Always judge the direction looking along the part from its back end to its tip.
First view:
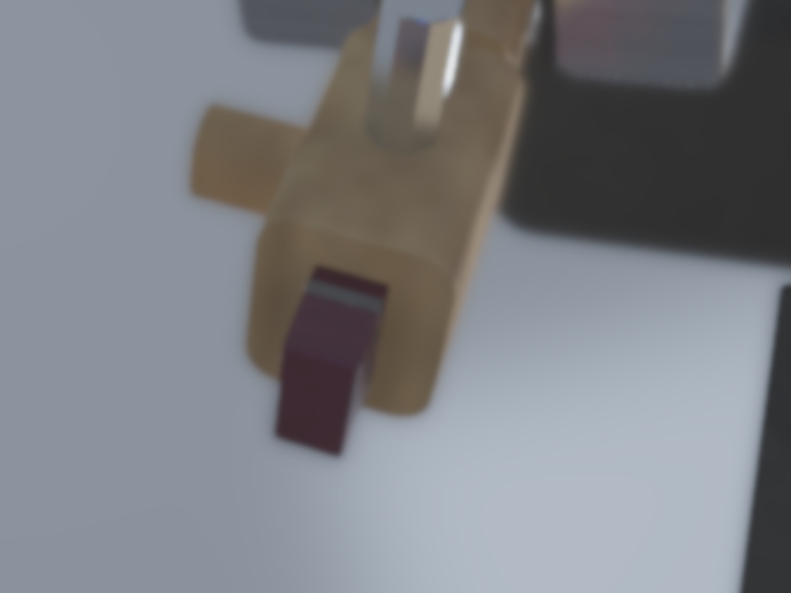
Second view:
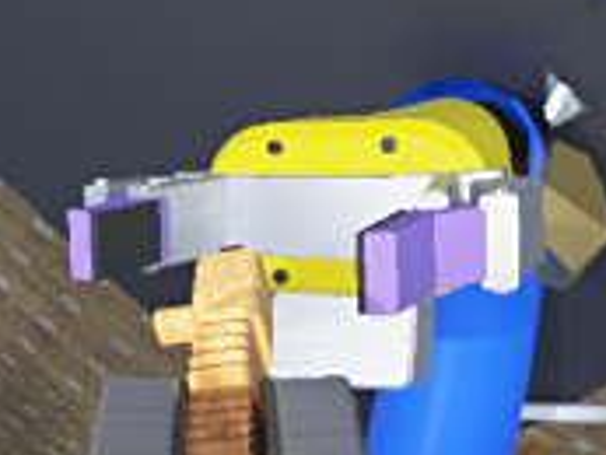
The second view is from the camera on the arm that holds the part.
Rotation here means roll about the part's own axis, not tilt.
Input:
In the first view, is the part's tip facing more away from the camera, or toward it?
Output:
Toward

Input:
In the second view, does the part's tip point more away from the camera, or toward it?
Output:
Away

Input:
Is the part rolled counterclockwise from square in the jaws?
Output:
Yes

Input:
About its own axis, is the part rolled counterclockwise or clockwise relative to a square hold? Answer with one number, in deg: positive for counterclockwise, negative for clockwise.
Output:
12
